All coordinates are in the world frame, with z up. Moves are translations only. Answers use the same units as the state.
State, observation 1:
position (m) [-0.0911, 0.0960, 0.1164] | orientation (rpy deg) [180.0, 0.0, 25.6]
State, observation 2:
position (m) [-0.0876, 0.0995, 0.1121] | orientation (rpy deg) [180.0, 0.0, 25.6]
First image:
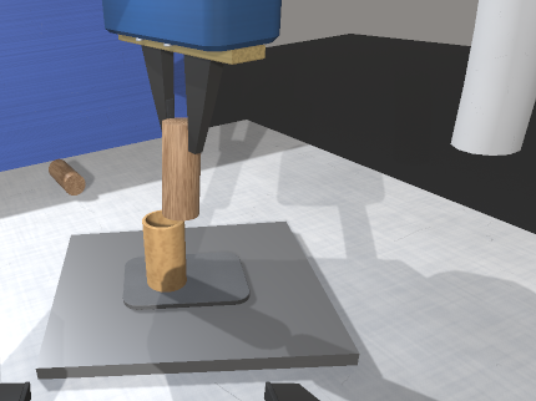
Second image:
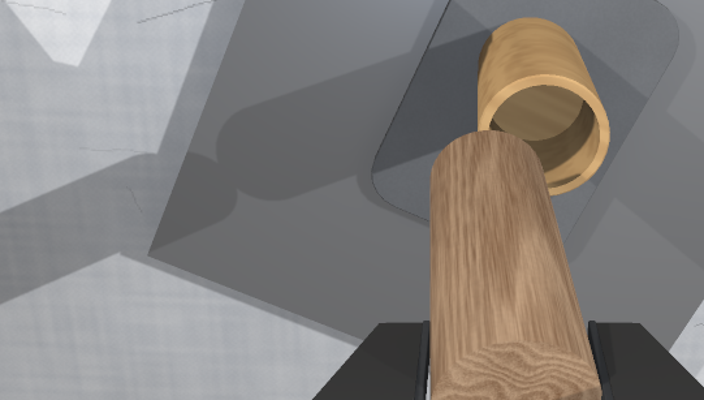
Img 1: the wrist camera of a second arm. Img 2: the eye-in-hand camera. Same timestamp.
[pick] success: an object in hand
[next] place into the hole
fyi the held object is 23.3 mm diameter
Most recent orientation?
[180.0, 0.0, 25.6]

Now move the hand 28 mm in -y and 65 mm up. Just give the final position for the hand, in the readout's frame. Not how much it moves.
[-0.0876, 0.0715, 0.1771]
